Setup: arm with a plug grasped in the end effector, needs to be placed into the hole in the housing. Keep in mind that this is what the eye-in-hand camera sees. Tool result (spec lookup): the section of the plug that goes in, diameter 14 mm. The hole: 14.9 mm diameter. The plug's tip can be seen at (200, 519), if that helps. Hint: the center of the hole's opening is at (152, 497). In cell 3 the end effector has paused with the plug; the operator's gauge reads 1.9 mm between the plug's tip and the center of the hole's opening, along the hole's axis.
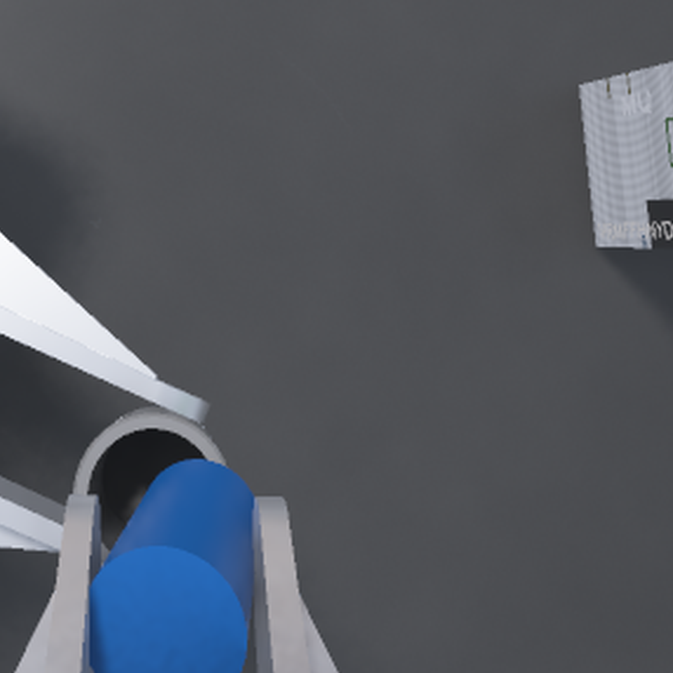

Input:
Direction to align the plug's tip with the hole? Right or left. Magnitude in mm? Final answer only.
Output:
Left, 5 mm

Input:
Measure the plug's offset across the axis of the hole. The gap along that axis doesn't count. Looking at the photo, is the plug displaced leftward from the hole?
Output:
No

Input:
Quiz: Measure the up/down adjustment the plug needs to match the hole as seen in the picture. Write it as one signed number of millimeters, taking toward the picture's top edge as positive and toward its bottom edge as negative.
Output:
+2 mm

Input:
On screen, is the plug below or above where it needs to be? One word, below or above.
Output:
below

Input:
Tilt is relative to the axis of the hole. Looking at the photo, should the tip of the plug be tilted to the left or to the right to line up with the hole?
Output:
To the left.

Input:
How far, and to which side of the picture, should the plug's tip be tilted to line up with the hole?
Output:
8° to the left

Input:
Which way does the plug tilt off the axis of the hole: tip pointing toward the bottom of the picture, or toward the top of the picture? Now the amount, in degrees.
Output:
Up, 13°
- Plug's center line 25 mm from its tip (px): (166, 621)
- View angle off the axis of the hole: 6°
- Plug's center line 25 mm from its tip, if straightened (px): (206, 553)
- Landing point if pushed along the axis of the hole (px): (200, 516)
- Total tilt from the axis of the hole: 16°
